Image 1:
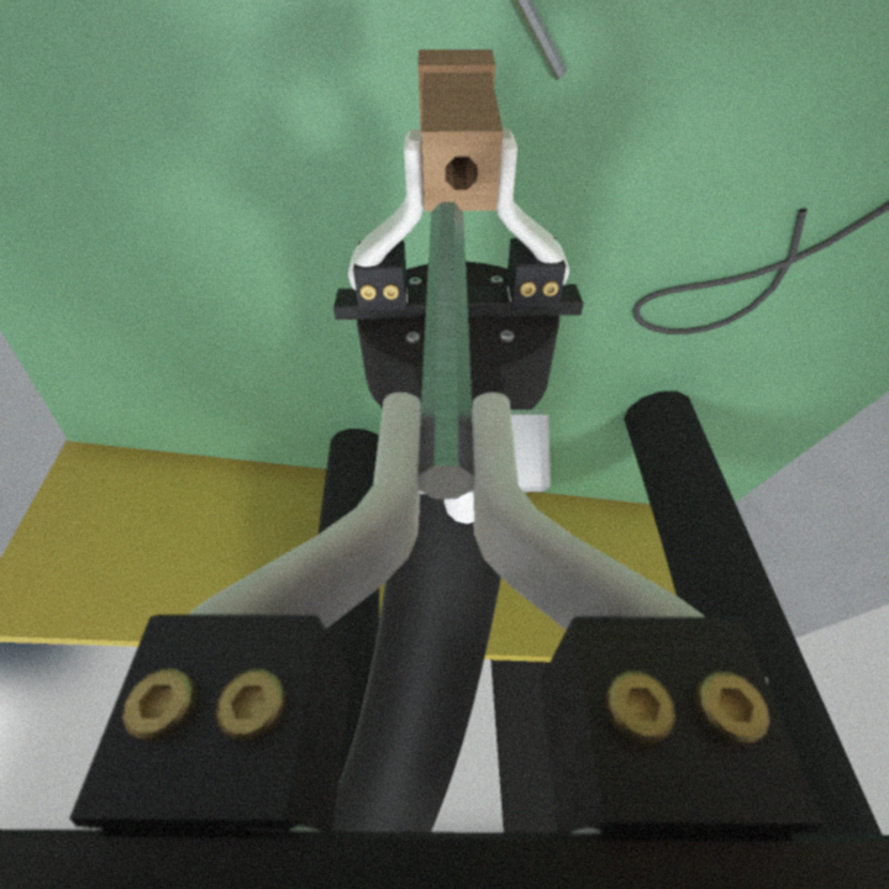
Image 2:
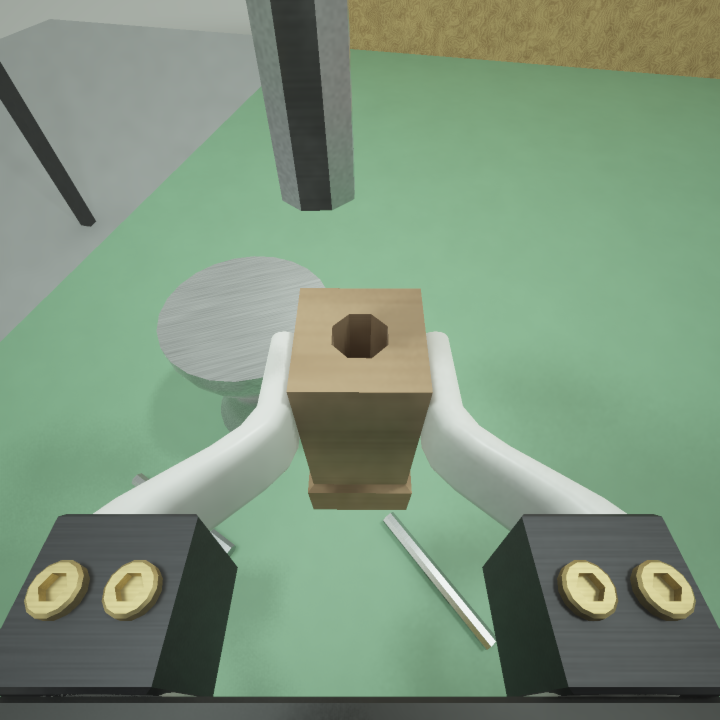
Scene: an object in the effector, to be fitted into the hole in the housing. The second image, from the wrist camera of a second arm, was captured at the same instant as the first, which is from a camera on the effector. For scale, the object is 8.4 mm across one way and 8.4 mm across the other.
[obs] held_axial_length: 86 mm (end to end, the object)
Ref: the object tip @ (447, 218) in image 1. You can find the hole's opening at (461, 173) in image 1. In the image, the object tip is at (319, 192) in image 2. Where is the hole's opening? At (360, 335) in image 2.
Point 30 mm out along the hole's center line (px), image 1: (466, 230)
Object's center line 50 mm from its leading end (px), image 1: (446, 335)
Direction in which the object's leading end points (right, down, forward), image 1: [0.01, -0.76, 0.65]
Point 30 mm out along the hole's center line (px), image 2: (359, 161)
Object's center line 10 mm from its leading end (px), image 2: (309, 95)
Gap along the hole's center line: 25.8 mm
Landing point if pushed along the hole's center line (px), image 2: (332, 331)
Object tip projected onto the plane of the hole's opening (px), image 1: (445, 170)
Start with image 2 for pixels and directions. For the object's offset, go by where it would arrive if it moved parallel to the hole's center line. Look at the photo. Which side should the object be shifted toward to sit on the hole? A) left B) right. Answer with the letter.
B
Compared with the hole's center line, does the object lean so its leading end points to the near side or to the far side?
Near side
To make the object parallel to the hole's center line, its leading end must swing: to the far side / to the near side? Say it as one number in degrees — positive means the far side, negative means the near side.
+5.0
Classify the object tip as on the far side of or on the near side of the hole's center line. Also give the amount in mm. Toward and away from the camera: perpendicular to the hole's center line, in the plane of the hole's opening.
Far side, 1.2 mm
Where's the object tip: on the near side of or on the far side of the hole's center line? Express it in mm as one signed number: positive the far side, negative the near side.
+1.2
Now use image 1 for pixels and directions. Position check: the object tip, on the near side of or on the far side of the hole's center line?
Near side
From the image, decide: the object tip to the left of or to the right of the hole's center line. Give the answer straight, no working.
Left
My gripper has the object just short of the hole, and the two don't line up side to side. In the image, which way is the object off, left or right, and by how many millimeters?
Left, 4.7 mm
